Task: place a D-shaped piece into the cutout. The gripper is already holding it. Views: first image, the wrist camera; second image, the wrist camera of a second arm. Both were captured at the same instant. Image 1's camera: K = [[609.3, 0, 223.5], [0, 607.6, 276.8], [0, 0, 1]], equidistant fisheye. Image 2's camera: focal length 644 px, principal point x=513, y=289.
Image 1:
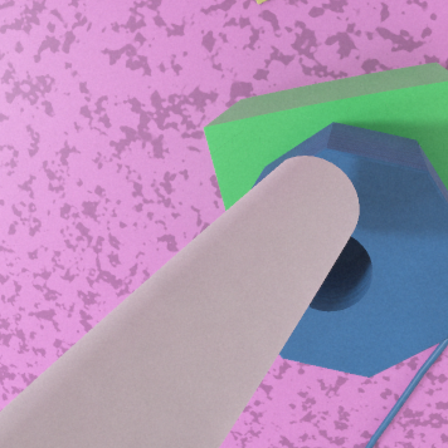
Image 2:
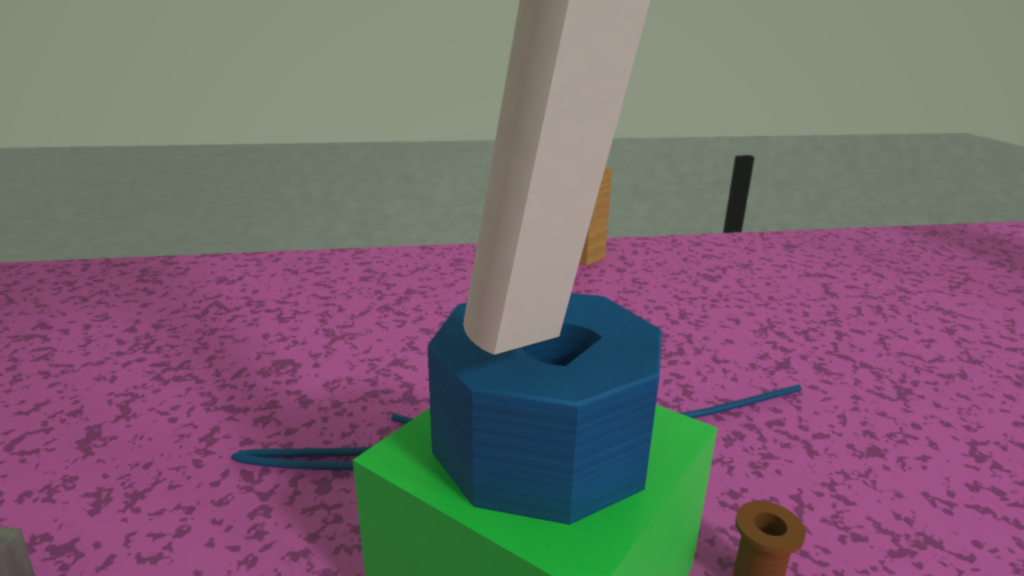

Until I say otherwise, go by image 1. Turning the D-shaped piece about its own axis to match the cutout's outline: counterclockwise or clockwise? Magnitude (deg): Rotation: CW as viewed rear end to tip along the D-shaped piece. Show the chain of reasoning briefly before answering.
Across its tip, its midline runs from x=271, y=197 to x=348, y=213
Matched to the cutout, that would run from x=272, y=208 to x=347, y=201
So it's rolled about 18° clockwise
Answer: 18° counterclockwise
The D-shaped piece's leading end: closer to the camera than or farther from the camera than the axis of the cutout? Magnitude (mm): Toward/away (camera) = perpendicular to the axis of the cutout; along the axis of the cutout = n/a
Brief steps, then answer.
Image 1: tip at x=309, y=204, cutout at x=328, y=271
Image 2: tip at x=511, y=329, cutout at x=563, y=343
Let g be the gap along the axis, d the offset away from image 1's camera, and s the offset to the right in image 1
s ≈ -7.3 mm
In image 1 it looks -13.6 mm out along the axis: 0.42 g + 0.91 d + 0.05 s = -13.6
In image 2 it looks 2.5 mm out along the axis: 0.87 g + 0.3 d + 0.38 s = 2.5
Solving: g = 13.2 mm, d = -20.6 mm
Answer: 20.6 mm closer
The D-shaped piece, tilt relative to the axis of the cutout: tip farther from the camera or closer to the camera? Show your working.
Tip at x=309, y=204
50 mm back along its center line: x=210, y=320
If it were straight, that would be at x=277, y=315
The difference has a component of 22.6 px farther from the camera
At about 5.99 px/mm, that's 22.6 / 5.99 = 3.8 mm
Its rear end leans asin(3.8 / 50) = 4° that way, so its tip points closer to the camera
Answer: Closer
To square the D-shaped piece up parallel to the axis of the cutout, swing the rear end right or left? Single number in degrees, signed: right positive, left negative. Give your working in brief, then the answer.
Tip at x=309, y=204
50 mm back along its center line: x=210, y=320
If it were straight, that would be at x=277, y=315
The difference has a component of 65.4 px left
At about 6.94 px/mm, that's 65.4 / 6.94 = 9.4 mm
Its rear end leans asin(9.4 / 50) = 11° that way, so its tip points right
Answer: 11
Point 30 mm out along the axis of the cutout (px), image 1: x=318, y=332
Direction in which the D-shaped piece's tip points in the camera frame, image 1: [0.40, -0.44, 0.80]
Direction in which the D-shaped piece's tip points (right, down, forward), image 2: [-0.18, 0.84, 0.51]
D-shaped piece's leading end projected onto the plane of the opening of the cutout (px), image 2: x=510, y=378
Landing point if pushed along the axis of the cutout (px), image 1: x=314, y=187
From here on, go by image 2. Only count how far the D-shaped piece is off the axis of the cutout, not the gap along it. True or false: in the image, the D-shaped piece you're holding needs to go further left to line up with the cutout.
False
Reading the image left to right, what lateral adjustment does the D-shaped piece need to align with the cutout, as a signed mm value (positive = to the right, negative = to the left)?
+12.6 mm
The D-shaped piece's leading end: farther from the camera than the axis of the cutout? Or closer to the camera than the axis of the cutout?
Closer
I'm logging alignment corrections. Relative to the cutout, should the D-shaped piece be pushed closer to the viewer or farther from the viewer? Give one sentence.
It should be pushed farther from the viewer.
